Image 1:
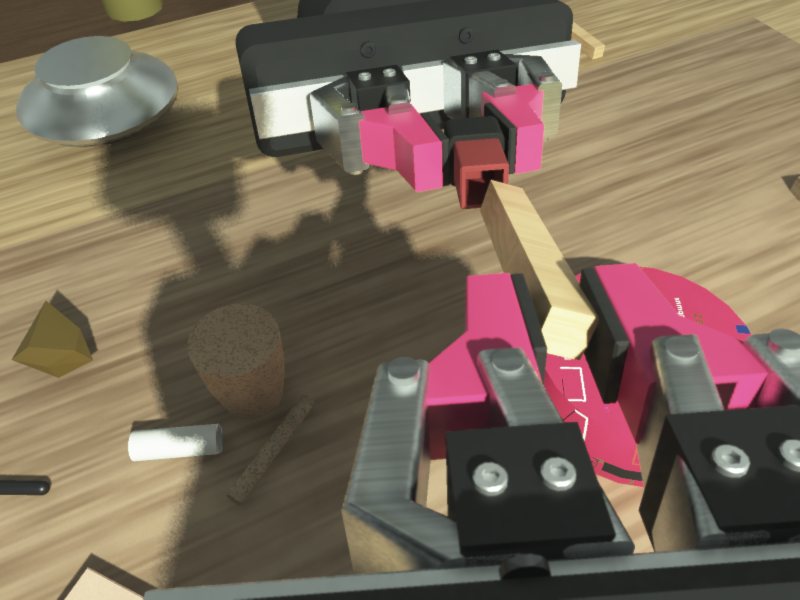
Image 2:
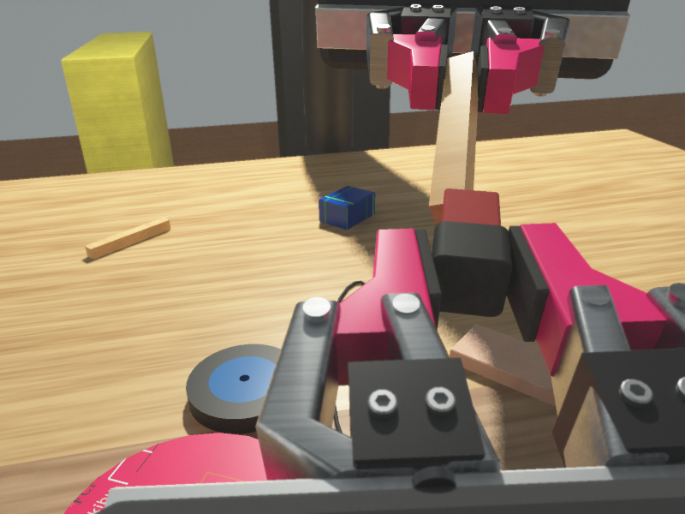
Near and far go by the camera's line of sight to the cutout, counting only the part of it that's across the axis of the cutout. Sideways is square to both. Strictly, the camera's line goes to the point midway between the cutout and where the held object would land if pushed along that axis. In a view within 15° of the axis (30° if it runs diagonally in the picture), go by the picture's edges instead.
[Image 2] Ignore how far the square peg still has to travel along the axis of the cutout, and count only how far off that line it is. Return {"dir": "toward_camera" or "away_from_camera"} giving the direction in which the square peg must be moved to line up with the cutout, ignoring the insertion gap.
{"dir": "toward_camera"}
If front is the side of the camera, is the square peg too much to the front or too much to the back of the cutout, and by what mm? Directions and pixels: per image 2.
Too much to the back, 2.5 mm.
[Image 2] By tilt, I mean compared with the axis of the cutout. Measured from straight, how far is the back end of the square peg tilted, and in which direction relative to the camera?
10°, toward the camera
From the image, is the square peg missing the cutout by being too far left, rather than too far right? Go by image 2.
Yes
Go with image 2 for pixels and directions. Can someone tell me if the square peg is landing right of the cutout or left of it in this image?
It's landing left of it.
